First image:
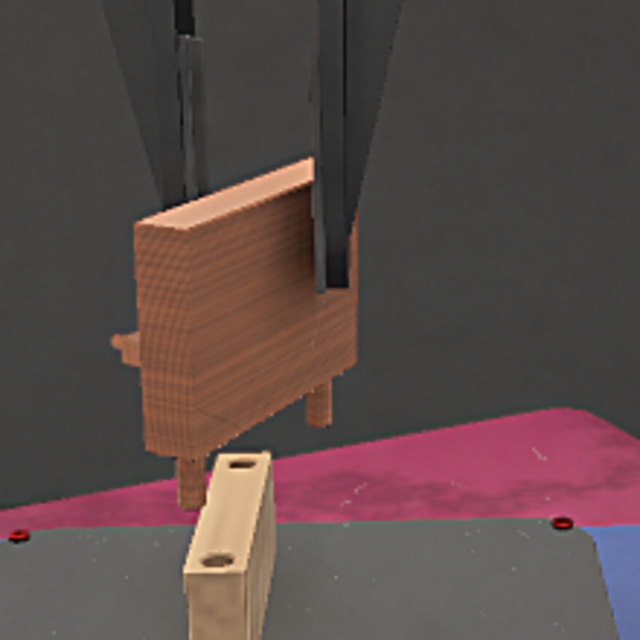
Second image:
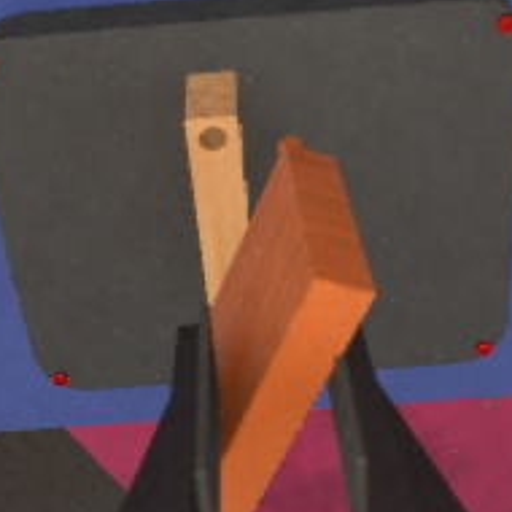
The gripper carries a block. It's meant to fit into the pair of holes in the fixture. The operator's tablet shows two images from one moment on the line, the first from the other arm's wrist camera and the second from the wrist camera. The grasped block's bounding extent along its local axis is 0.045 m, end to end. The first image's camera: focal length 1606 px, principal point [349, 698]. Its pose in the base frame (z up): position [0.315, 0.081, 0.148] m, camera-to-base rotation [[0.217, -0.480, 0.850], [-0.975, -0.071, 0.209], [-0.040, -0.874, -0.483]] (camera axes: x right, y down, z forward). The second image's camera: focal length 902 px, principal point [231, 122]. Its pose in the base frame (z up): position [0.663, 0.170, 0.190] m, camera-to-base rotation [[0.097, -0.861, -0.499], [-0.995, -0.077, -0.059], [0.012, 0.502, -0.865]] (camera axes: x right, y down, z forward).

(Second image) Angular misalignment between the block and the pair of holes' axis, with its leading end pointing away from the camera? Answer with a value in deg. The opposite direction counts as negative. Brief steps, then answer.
Leading end at [248, 235]
30 mm back along its center line: [263, 350]
If it were straight, that would be at [253, 349]
The difference has a component of 0.9 px farther from the camera
At about 4.59 px/mm, that's 0.9 / 4.59 = 0.2 mm
Its tail end leans asin(0.2 / 30) = 0° that way
So: 0
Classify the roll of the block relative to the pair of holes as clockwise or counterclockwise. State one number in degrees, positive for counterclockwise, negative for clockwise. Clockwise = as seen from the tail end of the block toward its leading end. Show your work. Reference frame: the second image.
Across its leading end, its midline runs from [237, 233] to [259, 238]
Matched to the pair of holes, that would run from [237, 237] to [259, 234]
So it's rolled about 25° clockwise
So: -25
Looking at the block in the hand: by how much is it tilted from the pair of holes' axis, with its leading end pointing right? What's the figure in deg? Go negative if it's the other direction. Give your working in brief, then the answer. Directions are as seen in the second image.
Leading end at [248, 235]
30 mm back along its center line: [263, 350]
If it were straight, that would be at [253, 349]
The difference has a component of 9.7 px right
At about 6.22 px/mm, that's 9.7 / 6.22 = 1.6 mm
Its tail end leans asin(1.6 / 30) = 3° that way, so its leading end points left
So: -3
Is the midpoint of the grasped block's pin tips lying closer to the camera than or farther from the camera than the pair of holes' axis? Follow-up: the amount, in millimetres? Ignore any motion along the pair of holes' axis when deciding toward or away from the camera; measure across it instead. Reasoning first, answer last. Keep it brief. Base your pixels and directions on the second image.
The second image: leading end at [248, 235], pair of holes at [223, 232]
The first image: leading end at [259, 463], pair of holes at [230, 508]
Let g be the gap along the axis, d the offset away from the second image's camera, and s the offset to the right in the second image
s ≈ 4.8 mm
In the second image it looks 0.7 mm out along the axis: 0.6 g + 0.8 d - 0.02 s = 0.7
In the first image it looks 7.1 mm out along the axis: 0.93 g - 0.37 d - 0.07 s = 7.1
Solving: g = 6.5 mm, d = -3.9 mm
So: Closer, 3.9 mm
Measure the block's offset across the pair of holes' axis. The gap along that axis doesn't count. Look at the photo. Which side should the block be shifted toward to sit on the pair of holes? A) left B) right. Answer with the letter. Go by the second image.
A
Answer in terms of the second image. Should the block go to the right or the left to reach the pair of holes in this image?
The left
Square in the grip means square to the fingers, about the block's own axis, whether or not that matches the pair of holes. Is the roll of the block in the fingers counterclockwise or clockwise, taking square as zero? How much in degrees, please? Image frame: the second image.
Clockwise, 25 degrees
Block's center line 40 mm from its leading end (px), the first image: [255, 221]
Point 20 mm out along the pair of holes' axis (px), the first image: [221, 393]
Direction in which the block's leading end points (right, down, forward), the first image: [-0.01, 0.87, 0.49]
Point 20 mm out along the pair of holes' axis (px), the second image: [224, 300]
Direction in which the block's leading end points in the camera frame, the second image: [-0.06, -0.51, 0.86]
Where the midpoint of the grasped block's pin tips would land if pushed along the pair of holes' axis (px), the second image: [247, 215]
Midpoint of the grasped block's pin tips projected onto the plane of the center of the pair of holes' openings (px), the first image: [261, 499]
